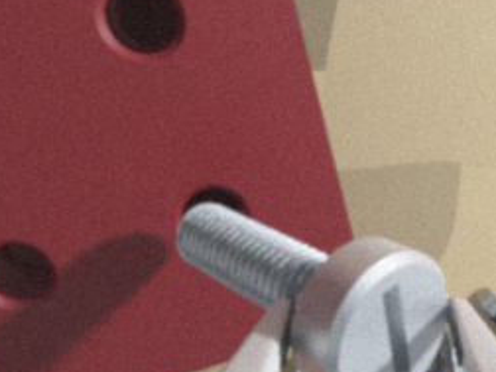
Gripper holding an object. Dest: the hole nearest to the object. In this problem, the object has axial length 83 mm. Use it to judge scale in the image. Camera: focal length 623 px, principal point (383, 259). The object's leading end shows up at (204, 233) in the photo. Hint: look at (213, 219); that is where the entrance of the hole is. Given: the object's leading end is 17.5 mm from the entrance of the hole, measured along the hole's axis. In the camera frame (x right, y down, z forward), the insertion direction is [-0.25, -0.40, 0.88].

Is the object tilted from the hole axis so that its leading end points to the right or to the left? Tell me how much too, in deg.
30° left
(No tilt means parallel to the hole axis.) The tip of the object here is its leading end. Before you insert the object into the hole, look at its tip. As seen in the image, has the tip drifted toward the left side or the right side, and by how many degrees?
The left side, 30 degrees
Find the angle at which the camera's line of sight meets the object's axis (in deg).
34
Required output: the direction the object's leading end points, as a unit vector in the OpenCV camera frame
[-0.70, -0.30, 0.65]
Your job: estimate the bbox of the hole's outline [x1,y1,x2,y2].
[181, 190, 244, 247]
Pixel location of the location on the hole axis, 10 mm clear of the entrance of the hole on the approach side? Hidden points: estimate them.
(213, 230)
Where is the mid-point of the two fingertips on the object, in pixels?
(371, 305)
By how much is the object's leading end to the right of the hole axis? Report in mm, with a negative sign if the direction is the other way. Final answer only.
-2.8
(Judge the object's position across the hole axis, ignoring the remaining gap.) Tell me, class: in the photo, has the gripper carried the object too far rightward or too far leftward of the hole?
It has carried it too far leftward.
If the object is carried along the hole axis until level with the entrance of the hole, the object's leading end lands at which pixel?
(204, 214)
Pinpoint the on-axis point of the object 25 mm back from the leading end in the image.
(250, 258)
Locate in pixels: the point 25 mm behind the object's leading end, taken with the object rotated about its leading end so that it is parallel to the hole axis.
(204, 267)
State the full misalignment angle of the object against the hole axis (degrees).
30
